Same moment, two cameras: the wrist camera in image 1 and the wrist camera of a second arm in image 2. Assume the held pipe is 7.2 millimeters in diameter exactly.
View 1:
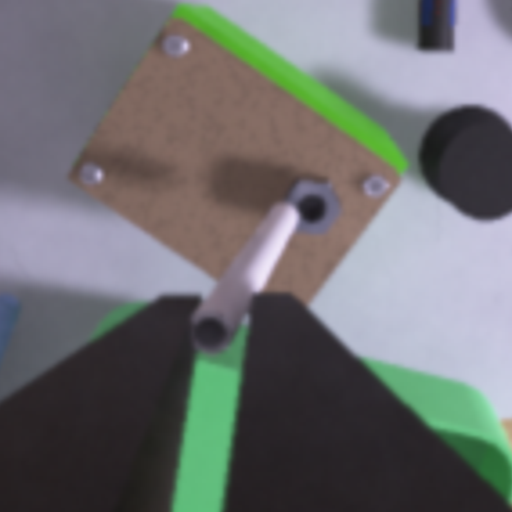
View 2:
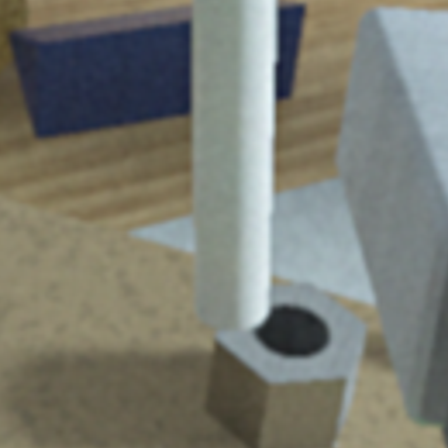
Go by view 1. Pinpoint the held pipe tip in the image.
(283, 216)
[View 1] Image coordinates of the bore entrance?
(312, 208)
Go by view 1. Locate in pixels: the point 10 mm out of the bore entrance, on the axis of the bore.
(312, 217)
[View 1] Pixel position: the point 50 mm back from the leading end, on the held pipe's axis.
(255, 261)
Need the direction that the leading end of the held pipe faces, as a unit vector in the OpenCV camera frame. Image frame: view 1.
[0.09, -0.19, 0.98]
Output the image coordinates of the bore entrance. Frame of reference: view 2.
(291, 331)
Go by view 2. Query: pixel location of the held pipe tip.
(230, 306)
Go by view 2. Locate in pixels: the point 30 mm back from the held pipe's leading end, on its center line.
(232, 60)
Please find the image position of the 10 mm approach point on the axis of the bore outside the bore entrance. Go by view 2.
(304, 258)
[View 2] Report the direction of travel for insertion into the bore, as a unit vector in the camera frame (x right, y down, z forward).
[-0.03, 0.79, 0.61]
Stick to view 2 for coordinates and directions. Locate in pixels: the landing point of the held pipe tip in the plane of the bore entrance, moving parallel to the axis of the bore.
(224, 347)
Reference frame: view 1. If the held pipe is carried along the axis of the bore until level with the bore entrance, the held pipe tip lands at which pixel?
(284, 211)
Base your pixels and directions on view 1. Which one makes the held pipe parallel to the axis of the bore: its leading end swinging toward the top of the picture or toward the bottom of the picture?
up
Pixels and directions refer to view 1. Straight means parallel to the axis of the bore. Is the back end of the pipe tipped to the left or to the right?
left
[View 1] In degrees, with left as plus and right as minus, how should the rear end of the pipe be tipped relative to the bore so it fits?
-5°
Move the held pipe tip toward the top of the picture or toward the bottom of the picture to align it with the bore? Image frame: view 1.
up
